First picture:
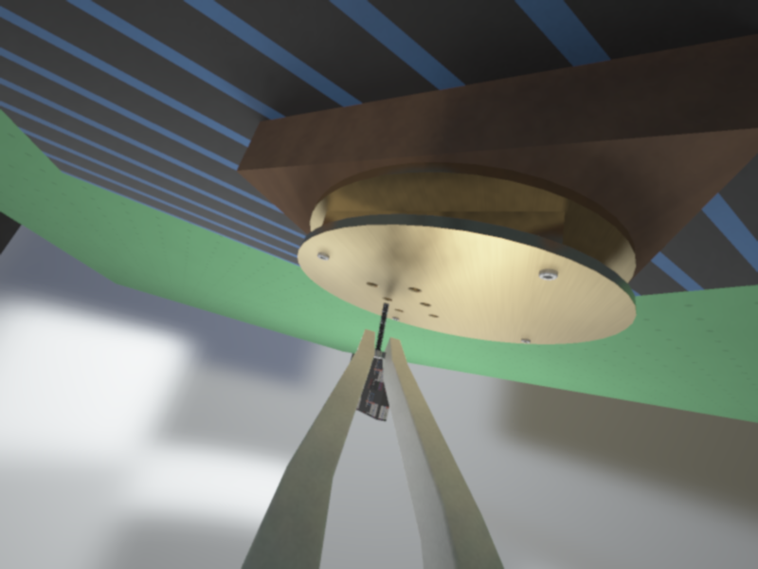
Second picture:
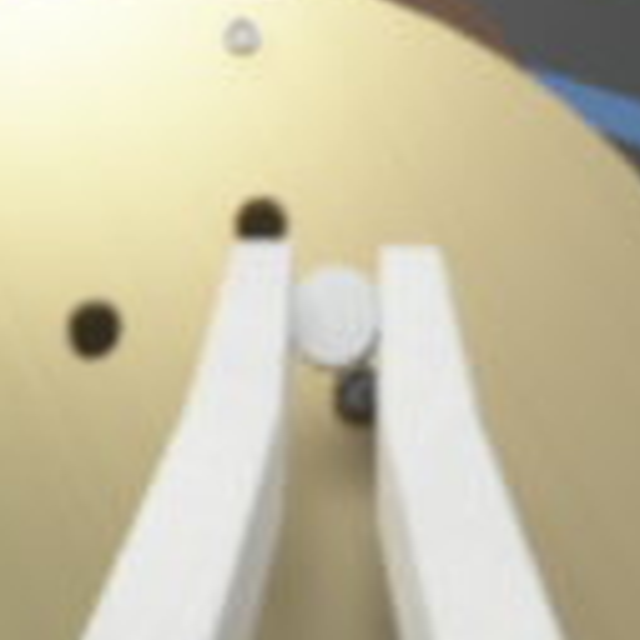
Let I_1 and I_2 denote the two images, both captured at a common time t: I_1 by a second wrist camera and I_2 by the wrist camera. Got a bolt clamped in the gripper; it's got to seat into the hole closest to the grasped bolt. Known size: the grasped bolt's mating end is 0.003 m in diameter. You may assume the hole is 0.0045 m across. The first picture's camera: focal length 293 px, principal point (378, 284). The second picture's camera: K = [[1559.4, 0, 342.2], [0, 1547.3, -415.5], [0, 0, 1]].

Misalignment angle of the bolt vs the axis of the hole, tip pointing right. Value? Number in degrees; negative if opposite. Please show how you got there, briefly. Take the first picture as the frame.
Tip at (386, 303)
20 mm back along its center line: (378, 348)
If it were straight, that would be at (375, 347)
The difference has a component of 3.3 px right
At about 2.36 px/mm, that's 3.3 / 2.36 = 1.4 mm
Its back end leans asin(1.4 / 20) = 4° that way, so its tip points left
So: -4
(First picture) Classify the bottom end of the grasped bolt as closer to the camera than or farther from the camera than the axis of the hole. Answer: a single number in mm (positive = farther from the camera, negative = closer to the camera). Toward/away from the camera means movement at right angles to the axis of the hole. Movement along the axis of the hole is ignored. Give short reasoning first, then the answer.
The first picture: tip at (386, 303), hole at (387, 299)
The second picture: tip at (359, 391), hole at (360, 396)
Let g be the gap along the axis, d the offset away from the first picture's camera, and s the offset to the right in the first picture
s ≈ 0.0 mm
In the first picture it looks 1.9 mm out along the axis: 0.97 g + 0.25 d = 1.9
In the second picture it looks 0.4 mm out along the axis: 0.21 g + 0.97 d - 0.08 s = 0.4
Solving: g = 2.0 mm, d = 0.0 mm
So: 0.0
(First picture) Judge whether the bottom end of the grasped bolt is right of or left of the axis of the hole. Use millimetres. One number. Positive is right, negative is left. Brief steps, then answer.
Tip at (386, 303), hole at (387, 299)
Gap along the axis ≈ 2.0 mm
Pushed straight in, it lands at (387, 299)
Its miss has a component of 0.0 px right
Scale that way ≈ 2.24 px/mm
Offset = 0.0 / 2.24 = 0.0 mm
So: 0.0
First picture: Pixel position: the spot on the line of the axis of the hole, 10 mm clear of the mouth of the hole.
(382, 320)
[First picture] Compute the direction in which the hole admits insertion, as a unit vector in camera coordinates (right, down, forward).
[0.25, -0.92, 0.29]
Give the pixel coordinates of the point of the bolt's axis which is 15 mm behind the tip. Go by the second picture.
(343, 345)
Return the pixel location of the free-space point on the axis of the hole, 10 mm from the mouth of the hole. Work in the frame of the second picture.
(358, 368)
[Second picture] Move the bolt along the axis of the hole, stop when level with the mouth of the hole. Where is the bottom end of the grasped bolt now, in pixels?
(359, 396)
